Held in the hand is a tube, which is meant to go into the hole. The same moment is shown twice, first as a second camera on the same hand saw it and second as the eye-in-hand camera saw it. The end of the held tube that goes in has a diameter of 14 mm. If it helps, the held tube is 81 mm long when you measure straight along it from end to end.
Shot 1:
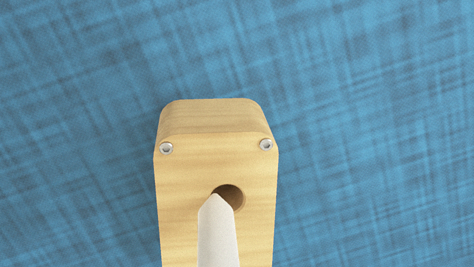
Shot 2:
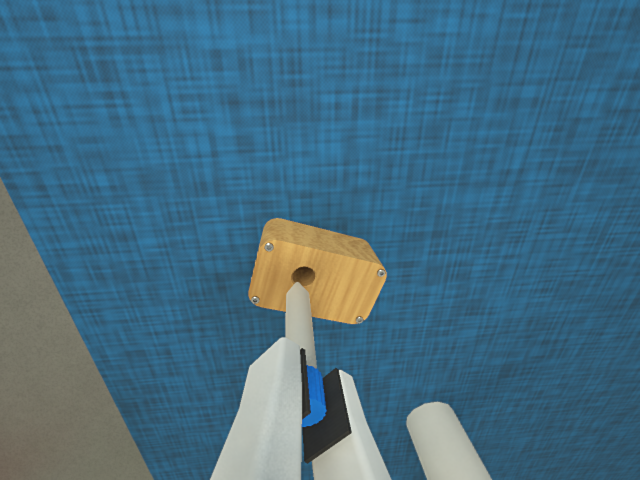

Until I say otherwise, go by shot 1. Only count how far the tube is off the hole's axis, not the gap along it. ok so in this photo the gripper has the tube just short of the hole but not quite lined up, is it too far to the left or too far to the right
too far to the left
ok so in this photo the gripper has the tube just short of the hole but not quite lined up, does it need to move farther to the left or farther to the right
farther to the right
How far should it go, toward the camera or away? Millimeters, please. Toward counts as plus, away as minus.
-4 mm
